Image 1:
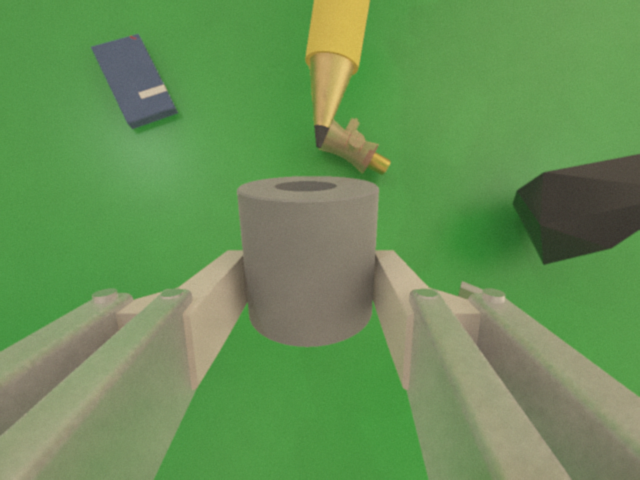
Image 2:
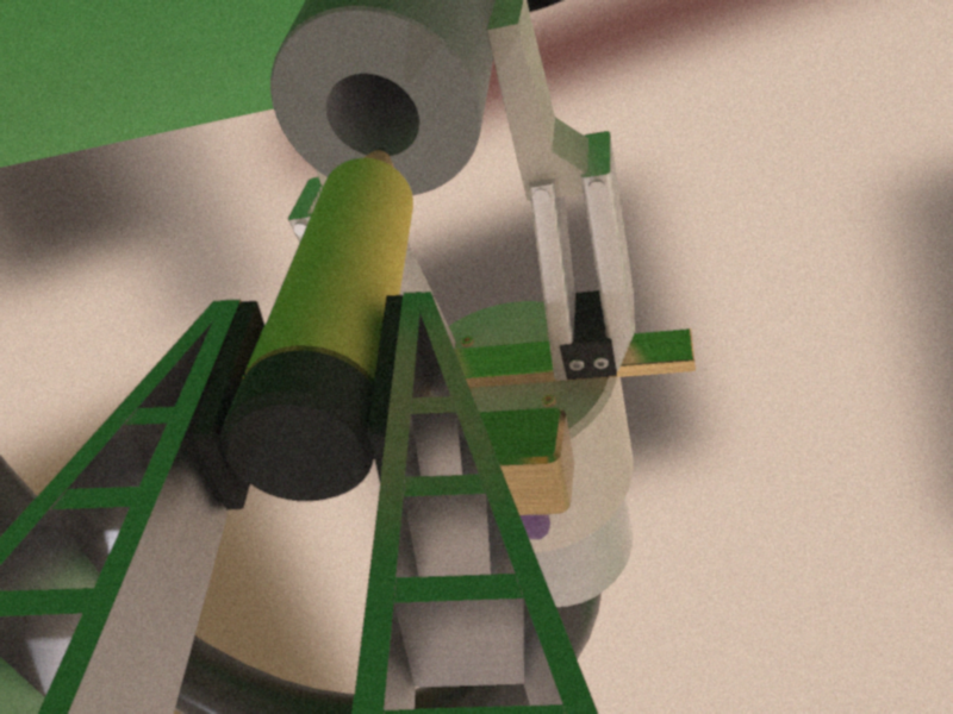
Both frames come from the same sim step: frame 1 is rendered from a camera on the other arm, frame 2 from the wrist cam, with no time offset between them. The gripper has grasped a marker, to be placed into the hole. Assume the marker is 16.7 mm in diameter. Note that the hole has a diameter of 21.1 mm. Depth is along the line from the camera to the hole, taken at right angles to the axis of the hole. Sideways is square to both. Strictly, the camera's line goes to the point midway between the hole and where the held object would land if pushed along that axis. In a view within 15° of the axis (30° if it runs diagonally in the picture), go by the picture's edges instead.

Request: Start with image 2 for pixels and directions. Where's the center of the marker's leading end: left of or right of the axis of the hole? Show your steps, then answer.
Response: Leading end at (382, 150), hole at (372, 117)
Gap along the axis ≈ 12.6 mm
Pushed straight in, it lands at (392, 117)
Its miss has a component of 19.0 px right
Scale that way ≈ 4.62 px/mm
Offset = 19.0 / 4.62 = 4.1 mm
Answer: right

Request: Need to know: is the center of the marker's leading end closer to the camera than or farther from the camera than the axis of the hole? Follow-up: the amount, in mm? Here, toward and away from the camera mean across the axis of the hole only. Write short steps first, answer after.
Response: Image 2: leading end at (382, 150), hole at (372, 117)
Image 1: leading end at (318, 147), hole at (305, 185)
Let g be the gap along the axis, d the offset away from image 2's camera, and s the offset to the right in image 2
s ≈ 4.1 mm
In image 2 it looks 5.6 mm out along the axis: 0.58 g + 0.82 d - 0.02 s = 5.6
In image 1 it looks 12.2 mm out along the axis: 0.99 g - 0.13 d - 0.11 s = 12.2
Solving: g = 12.5 mm, d = -1.9 mm
Answer: 1.9 mm closer

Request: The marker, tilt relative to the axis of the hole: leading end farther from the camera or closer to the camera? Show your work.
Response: Leading end at (382, 150)
50 mm back along its center line: (349, 268)
If it were straight, that would be at (326, 327)
The difference has a component of 54.8 px closer to the camera
At about 4.04 px/mm, that's 54.8 / 4.04 = 13.6 mm
Its back end leans asin(13.6 / 50) = 16° that way, so its leading end points farther from the camera
Answer: farther

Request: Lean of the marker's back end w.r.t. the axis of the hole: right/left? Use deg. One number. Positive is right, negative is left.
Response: 0

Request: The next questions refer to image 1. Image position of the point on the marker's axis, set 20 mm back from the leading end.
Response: (328, 83)

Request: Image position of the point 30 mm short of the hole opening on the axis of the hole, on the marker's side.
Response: (303, 87)

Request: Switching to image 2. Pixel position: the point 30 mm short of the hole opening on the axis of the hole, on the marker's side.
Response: (343, 203)

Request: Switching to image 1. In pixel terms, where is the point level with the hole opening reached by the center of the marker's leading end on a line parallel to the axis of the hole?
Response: (318, 186)

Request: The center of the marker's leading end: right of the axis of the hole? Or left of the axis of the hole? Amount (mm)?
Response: 4.4 mm right
